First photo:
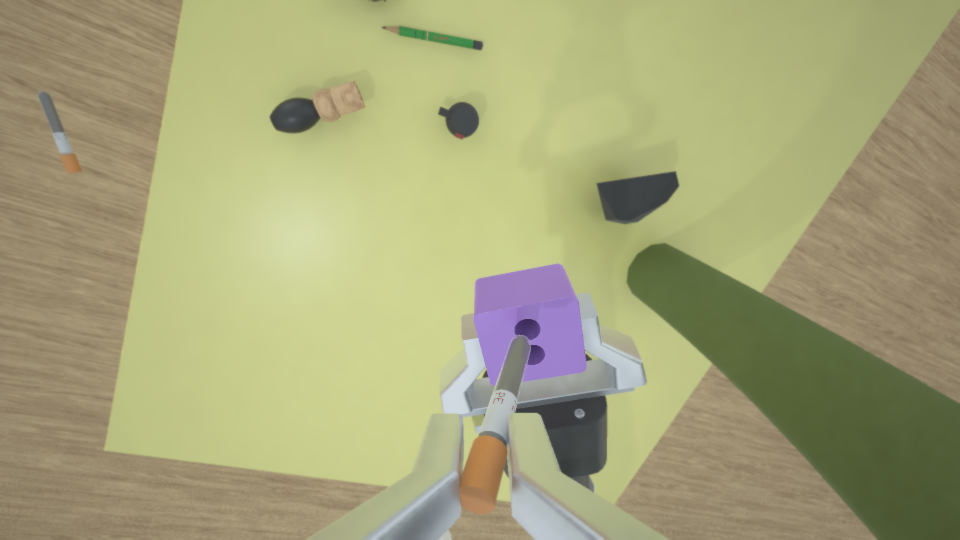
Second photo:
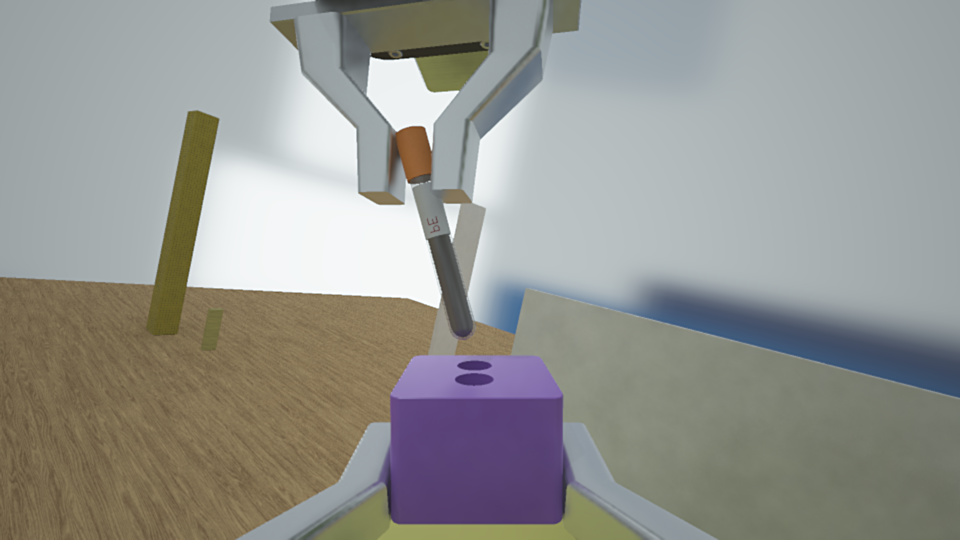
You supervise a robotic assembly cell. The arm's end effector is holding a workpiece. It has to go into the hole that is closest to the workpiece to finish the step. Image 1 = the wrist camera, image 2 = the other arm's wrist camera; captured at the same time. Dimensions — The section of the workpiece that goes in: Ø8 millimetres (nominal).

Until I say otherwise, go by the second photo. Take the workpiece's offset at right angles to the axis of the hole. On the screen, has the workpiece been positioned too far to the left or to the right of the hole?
It has been positioned too far to the left.
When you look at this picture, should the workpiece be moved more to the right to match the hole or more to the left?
right
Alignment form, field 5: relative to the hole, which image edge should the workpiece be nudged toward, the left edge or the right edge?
Right edge
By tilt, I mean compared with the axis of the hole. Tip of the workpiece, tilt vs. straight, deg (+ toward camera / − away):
3°
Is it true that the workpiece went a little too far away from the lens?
Yes
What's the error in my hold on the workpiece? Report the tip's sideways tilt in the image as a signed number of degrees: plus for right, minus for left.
15°
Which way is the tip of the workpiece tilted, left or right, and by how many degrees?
Right, 15 degrees
